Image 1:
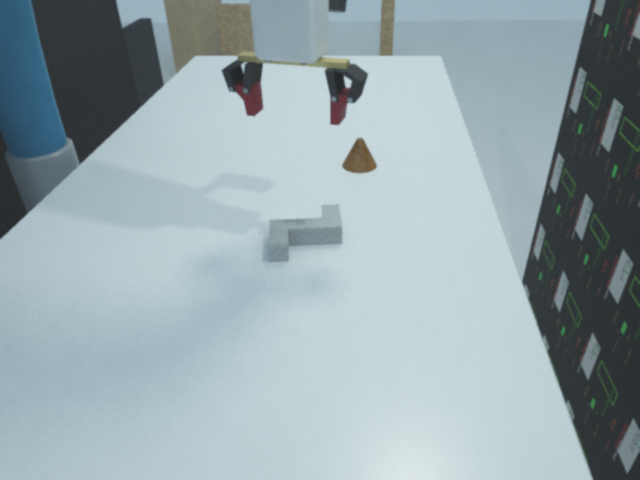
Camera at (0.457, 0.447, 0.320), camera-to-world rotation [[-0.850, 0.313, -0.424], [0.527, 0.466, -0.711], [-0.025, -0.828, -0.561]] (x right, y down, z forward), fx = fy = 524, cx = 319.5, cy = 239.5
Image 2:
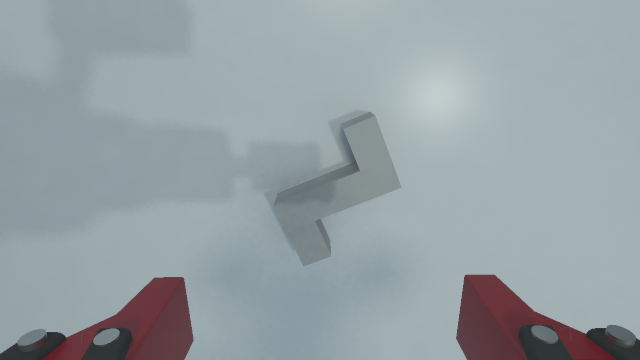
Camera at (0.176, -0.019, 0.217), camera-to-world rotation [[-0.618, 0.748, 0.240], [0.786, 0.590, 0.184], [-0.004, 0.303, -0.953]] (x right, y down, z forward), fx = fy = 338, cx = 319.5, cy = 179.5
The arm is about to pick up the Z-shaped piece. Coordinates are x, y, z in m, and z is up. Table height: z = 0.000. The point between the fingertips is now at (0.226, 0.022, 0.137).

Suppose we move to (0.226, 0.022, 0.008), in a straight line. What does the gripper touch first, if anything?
The Z-shaped piece
